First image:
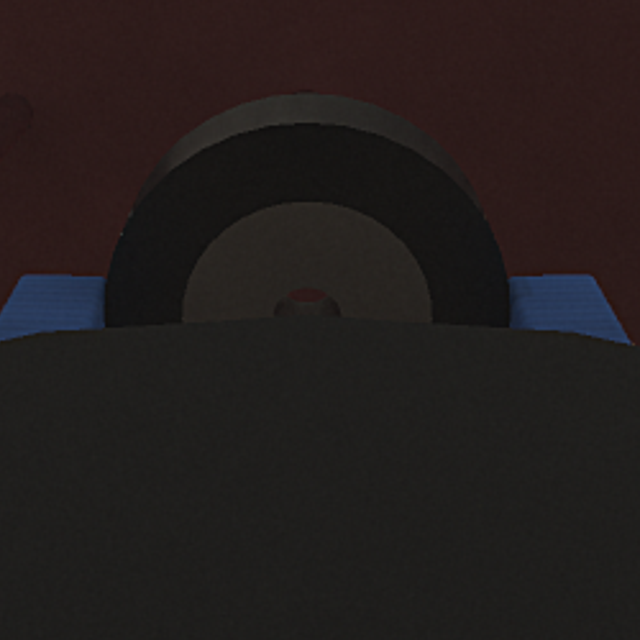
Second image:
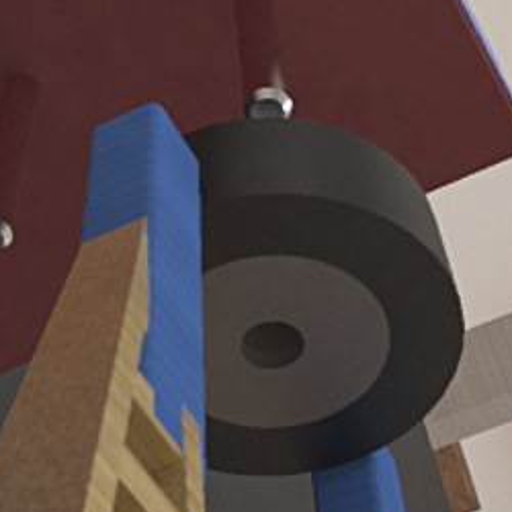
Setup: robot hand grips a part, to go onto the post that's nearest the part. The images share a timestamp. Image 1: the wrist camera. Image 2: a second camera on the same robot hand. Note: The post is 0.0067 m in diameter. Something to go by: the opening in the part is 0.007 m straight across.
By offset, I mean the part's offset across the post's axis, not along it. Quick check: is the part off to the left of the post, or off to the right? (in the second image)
It's off to the left.
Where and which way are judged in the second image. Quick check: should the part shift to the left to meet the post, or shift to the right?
It should shift to the right.
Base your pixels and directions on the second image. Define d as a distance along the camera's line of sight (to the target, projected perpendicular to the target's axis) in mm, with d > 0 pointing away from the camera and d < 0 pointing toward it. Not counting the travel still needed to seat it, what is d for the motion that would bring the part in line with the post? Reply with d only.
-1
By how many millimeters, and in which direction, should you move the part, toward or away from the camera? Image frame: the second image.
1 mm toward the camera
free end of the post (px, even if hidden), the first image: [305, 181]
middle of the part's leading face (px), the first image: [307, 273]
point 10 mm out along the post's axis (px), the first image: [305, 204]
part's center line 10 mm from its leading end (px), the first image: [307, 307]
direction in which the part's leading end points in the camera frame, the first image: [0.00, -0.15, 0.99]
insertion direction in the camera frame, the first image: [0.00, -0.15, 0.99]
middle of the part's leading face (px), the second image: [263, 255]
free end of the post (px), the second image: [267, 112]
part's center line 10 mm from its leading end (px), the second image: [270, 320]
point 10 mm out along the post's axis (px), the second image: [273, 157]
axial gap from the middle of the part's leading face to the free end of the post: 27 mm
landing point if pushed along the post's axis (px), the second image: [251, 120]
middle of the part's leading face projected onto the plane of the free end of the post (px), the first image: [307, 201]
